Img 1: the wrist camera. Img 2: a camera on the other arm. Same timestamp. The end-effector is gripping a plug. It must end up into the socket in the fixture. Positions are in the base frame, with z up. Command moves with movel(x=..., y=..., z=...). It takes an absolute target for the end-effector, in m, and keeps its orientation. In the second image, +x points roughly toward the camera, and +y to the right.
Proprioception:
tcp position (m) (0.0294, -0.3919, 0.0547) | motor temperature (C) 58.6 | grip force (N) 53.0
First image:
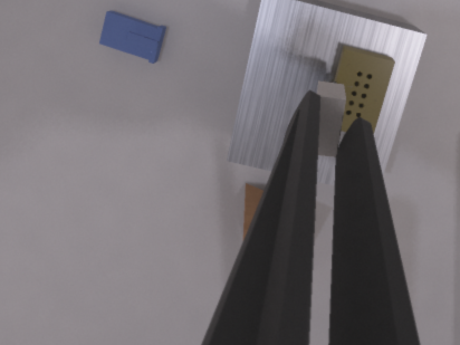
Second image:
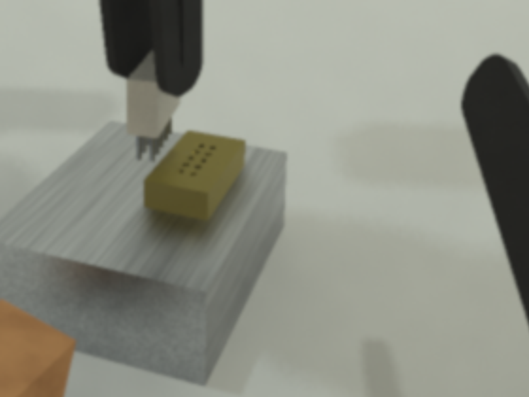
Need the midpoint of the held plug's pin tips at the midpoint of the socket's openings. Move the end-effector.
movel(x=0.0289, y=-0.3808, z=0.0504)
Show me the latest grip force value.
53.0 N
